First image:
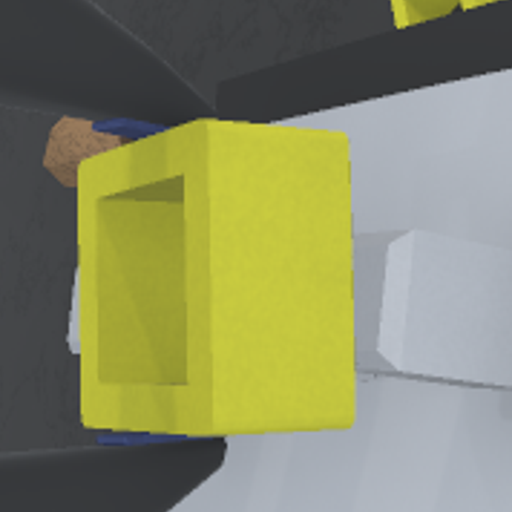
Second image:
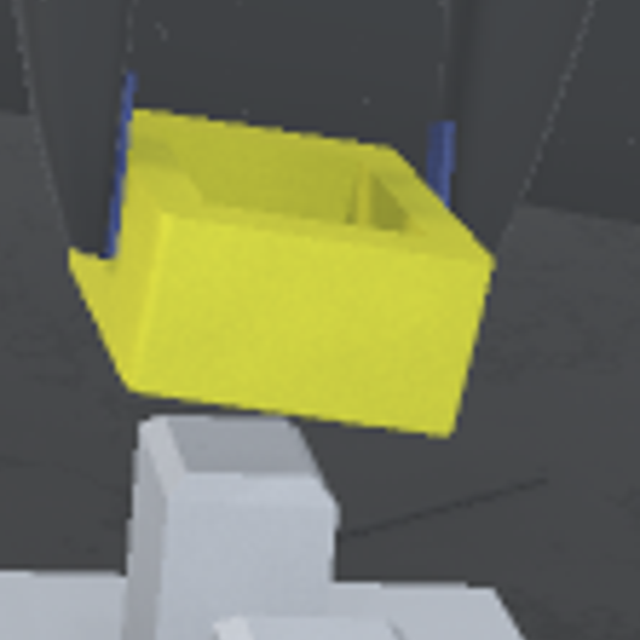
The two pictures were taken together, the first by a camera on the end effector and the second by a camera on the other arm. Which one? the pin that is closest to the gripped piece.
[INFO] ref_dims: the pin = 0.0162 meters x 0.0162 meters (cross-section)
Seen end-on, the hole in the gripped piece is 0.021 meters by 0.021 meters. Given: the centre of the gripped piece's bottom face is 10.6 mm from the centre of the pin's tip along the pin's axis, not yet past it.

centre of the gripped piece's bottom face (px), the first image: x=274, y=287
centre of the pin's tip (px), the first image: x=351, y=298
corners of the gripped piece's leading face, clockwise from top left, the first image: x=204, y=169, x=350, y=129, x=357, y=429, x=208, y=421
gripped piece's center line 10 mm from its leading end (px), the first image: x=196, y=286
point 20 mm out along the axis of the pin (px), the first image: x=202, y=272
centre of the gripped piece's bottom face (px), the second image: x=249, y=344
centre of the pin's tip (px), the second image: x=236, y=445
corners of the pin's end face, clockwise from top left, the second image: x=163, y=414, x=284, y=419, x=313, y=476, x=186, y=472
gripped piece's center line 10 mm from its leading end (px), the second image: x=271, y=248
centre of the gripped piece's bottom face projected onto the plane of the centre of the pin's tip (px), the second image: x=239, y=445
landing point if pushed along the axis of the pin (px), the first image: x=350, y=300

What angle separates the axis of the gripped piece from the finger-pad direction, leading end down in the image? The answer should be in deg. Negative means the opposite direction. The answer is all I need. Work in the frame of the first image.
0

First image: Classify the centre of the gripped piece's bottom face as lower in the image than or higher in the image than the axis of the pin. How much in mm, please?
lower, 0.3 mm

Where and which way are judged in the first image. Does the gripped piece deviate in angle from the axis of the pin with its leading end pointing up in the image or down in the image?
up

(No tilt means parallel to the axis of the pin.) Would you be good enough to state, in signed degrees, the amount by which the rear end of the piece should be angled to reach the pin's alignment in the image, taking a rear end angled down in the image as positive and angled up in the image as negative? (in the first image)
-7°

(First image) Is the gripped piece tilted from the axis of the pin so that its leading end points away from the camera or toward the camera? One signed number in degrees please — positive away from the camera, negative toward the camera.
1
